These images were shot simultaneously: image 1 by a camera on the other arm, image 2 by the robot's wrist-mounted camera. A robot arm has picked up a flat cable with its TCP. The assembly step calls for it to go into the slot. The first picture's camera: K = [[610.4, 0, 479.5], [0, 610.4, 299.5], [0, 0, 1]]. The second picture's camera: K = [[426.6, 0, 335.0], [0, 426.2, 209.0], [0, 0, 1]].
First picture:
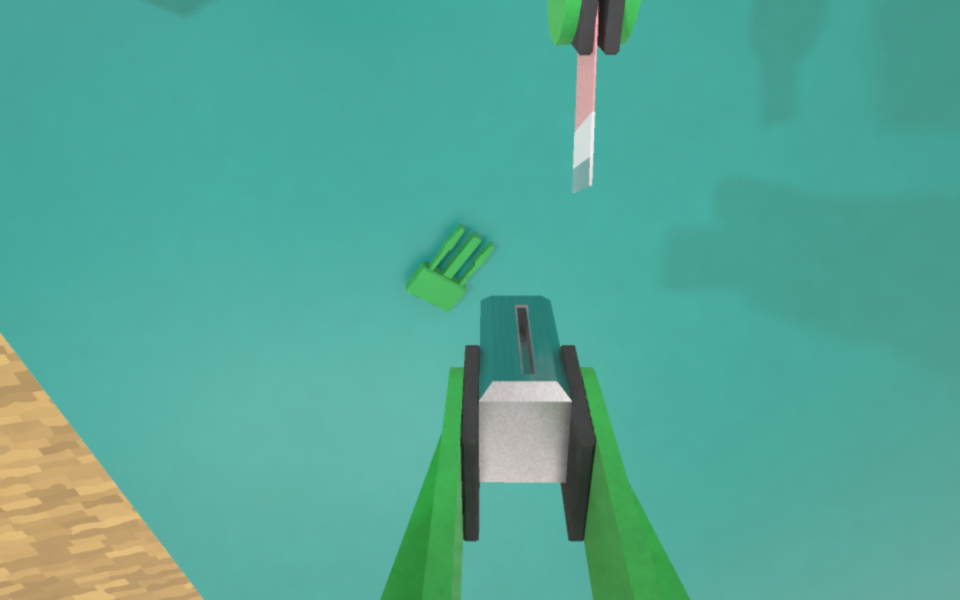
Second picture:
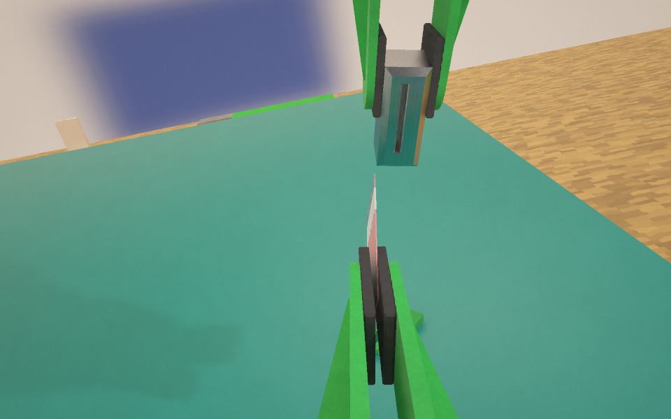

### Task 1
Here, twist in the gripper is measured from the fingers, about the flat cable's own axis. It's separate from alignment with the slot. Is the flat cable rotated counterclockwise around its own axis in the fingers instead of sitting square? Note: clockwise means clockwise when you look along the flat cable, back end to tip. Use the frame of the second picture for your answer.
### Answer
No
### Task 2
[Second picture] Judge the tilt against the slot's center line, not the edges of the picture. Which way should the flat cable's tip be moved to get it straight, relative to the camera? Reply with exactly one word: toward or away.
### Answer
away
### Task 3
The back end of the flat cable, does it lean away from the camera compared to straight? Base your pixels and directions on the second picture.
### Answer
Yes
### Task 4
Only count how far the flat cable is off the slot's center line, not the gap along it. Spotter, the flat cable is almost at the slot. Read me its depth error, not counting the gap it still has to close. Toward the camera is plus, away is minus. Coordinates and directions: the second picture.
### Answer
-9 mm
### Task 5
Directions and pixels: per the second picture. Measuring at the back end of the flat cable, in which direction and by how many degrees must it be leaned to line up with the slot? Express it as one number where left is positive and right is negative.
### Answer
-6°
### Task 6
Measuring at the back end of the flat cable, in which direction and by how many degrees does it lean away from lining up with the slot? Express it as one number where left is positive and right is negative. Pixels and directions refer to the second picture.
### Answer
+6°
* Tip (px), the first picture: [581, 189]
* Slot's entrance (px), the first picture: [524, 335]
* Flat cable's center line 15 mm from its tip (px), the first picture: [584, 89]
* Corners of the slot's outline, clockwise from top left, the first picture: [516, 305], [526, 305], [534, 372], [523, 372]
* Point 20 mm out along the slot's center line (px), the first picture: [528, 209]
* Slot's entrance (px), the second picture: [401, 120]
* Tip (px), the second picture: [370, 196]
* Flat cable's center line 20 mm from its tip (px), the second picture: [372, 267]
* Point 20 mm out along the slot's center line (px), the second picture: [411, 158]
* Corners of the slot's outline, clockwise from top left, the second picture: [402, 84], [408, 84], [400, 152], [394, 152]
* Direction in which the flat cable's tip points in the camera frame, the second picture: [0.03, -0.84, 0.54]
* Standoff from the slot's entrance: 19 mm
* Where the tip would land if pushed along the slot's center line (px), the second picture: [366, 157]
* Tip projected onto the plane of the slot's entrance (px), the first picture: [573, 300]
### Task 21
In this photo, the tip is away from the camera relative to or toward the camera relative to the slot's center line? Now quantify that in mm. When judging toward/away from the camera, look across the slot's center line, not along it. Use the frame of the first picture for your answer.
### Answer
Away, 13 mm
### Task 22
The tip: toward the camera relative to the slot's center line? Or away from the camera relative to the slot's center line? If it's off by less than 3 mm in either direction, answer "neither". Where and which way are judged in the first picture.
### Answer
Away
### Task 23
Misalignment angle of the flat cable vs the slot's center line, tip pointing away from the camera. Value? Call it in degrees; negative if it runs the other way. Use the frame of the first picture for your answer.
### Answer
-20
